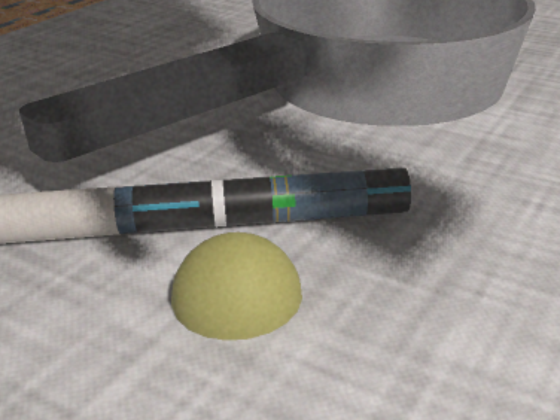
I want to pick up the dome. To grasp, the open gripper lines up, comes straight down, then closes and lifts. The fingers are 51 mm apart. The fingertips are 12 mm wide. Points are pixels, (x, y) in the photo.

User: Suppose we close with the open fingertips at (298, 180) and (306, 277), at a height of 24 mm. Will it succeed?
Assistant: No.
